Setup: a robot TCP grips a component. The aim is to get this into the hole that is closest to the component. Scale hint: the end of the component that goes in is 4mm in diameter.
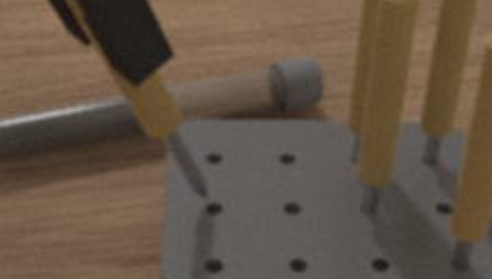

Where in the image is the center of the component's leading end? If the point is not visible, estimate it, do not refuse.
(206, 198)
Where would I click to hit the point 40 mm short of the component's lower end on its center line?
(151, 102)
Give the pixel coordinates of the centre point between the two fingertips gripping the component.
(119, 42)
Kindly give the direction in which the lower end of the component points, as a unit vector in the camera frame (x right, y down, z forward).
[0.22, 0.66, 0.72]
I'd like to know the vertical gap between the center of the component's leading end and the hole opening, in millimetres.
1.2 mm
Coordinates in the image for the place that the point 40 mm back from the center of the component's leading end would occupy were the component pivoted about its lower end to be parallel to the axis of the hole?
(211, 64)
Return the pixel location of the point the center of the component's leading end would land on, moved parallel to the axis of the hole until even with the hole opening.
(206, 202)
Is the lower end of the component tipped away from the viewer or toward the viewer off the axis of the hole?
Away
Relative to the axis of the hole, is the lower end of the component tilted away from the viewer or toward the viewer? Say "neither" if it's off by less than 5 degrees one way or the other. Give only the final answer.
Away
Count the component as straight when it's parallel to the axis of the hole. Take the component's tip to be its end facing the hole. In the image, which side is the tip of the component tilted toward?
Right
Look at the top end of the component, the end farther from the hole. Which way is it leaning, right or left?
Left
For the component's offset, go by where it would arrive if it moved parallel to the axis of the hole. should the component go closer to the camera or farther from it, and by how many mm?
closer to the camera, 2.3 mm
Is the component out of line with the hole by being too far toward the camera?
No
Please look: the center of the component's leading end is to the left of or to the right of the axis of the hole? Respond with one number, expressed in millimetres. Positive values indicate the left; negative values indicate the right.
1.9
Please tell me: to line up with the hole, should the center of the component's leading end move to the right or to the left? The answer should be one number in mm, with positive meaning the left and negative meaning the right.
-1.9
